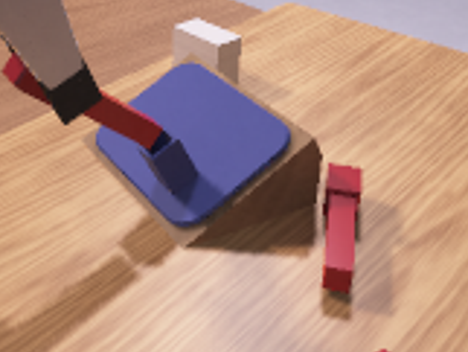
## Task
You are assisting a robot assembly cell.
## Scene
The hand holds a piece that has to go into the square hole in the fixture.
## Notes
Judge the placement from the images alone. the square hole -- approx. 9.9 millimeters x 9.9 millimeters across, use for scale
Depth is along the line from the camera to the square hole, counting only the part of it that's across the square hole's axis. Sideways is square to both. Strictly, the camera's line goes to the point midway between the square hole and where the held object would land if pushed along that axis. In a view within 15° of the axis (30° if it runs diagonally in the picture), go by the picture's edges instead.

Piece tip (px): [151, 133]
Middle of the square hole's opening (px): [156, 141]
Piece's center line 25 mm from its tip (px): [103, 108]
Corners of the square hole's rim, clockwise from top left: [139, 143], [160, 127], [173, 139], [152, 155]
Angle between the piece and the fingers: 26.6°
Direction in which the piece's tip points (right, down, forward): [0.68, 0.42, 0.60]
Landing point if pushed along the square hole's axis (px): [155, 141]
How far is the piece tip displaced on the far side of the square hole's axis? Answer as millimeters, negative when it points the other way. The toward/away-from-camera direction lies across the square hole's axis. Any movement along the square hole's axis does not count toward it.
0.0
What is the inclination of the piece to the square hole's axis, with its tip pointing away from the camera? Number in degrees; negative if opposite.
4.4
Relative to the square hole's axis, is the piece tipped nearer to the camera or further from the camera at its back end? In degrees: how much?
4.4° nearer
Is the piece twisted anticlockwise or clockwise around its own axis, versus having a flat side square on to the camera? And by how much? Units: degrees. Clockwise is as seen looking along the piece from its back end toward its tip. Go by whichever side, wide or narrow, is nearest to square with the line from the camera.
Hard to tell from this view: somewhere between 25.0° clockwise and 17.0° anticlockwise. I'd look again from closer, or from another side.
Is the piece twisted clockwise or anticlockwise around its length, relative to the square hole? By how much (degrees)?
Can't tell exactly from this view: probably between 7.0° clockwise and 34.0° anticlockwise. I'd look again from closer, or from another side.
